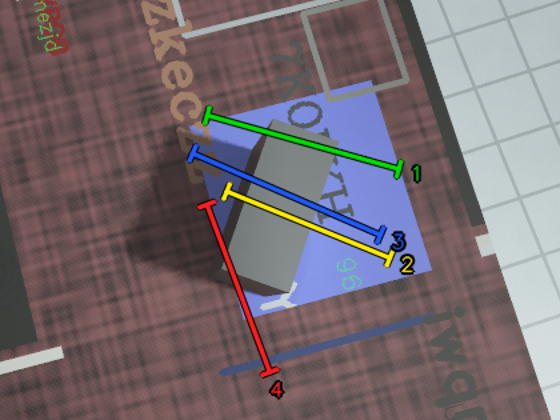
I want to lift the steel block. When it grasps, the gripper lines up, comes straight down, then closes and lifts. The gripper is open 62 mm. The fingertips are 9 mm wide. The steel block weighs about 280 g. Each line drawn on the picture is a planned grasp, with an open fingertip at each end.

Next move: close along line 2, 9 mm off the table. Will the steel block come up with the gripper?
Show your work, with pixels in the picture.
Open fingertips: (226, 191) and (389, 257)
Way in: clear.
The fingers overlap it by 22 mm from their tips.
Width at the pads: 21 mm
Once gripped, the pads press on it head-on.
Weight: about 280 g
Center of mass: (268, 213), 4 mm horizontally from the middle of where it's gripped
The pads can hold that.
Answer: Yes
